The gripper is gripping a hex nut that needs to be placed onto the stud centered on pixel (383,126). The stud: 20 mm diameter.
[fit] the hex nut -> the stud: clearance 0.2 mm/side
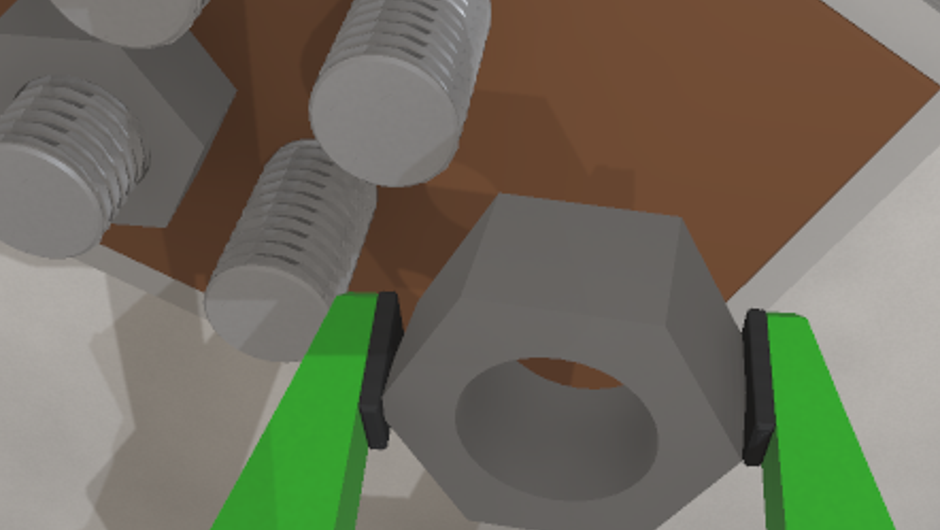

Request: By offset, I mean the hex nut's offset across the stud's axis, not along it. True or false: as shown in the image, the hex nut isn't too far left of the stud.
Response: True
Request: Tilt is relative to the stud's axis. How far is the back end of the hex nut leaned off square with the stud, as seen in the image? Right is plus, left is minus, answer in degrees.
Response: -5°
